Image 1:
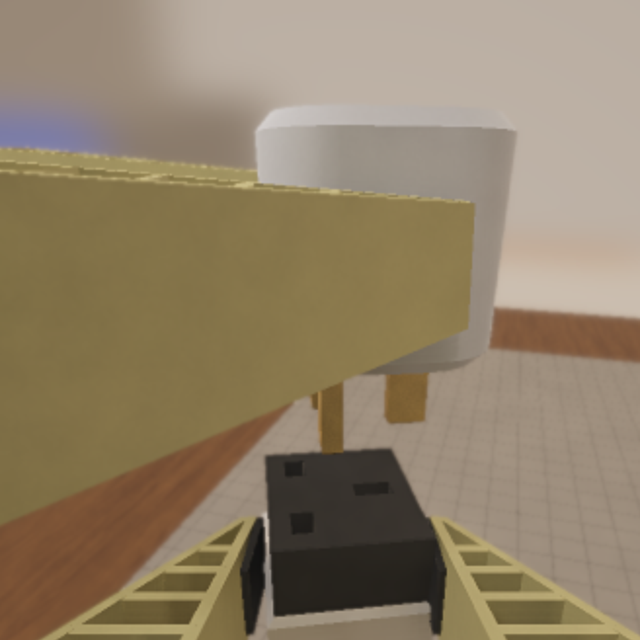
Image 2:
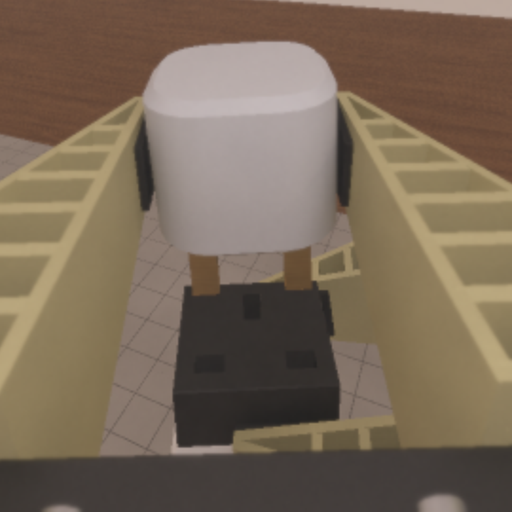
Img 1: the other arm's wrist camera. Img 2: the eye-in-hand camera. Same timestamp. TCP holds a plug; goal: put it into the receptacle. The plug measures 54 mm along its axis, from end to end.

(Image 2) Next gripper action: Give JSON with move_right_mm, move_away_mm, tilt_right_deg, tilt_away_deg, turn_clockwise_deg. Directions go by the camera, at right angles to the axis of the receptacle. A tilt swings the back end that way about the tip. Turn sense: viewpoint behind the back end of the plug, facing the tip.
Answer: {"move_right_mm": 0.2, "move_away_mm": -5.9, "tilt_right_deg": 2, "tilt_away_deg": 1, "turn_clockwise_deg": -1}
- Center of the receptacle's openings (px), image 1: [340, 490]
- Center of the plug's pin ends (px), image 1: [369, 422]
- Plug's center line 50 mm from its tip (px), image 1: [377, 145]
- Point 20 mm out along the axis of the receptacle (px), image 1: [342, 409]
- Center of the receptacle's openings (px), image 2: [253, 329]
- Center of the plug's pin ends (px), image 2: [251, 259]
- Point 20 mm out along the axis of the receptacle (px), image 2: [252, 265]
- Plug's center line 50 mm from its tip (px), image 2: [240, 81]
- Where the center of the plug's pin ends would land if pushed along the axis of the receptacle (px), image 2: [252, 311]
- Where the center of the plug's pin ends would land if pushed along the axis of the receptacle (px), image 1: [365, 489]
